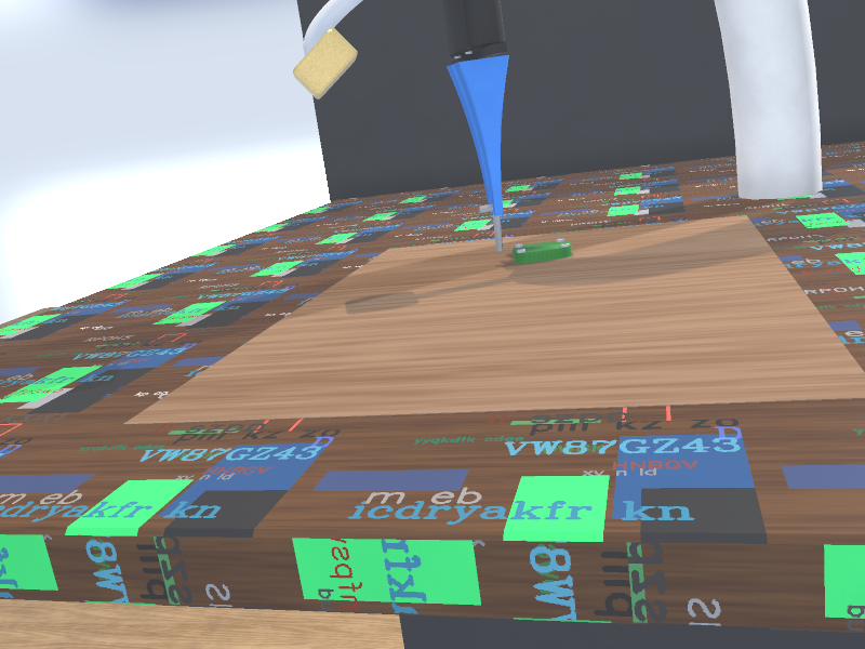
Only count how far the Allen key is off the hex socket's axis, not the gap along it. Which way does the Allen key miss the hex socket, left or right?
left
